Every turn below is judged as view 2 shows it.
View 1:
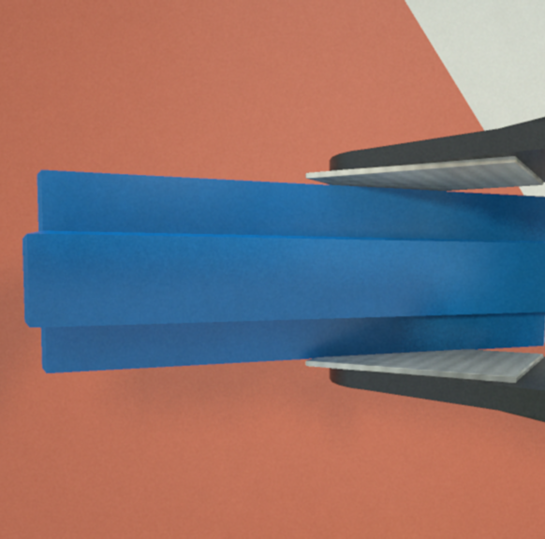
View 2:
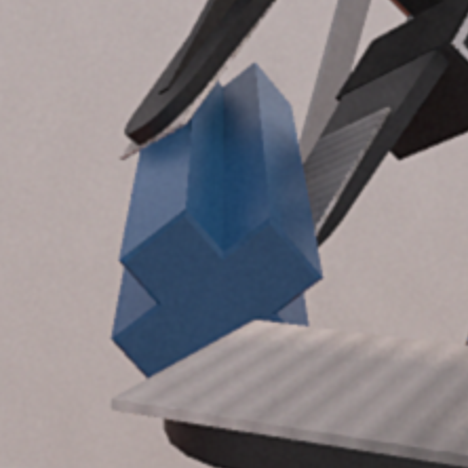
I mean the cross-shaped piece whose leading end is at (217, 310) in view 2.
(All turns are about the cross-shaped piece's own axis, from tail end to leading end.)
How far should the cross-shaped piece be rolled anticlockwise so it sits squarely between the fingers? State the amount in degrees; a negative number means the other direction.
6
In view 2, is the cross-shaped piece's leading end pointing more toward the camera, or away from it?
Toward
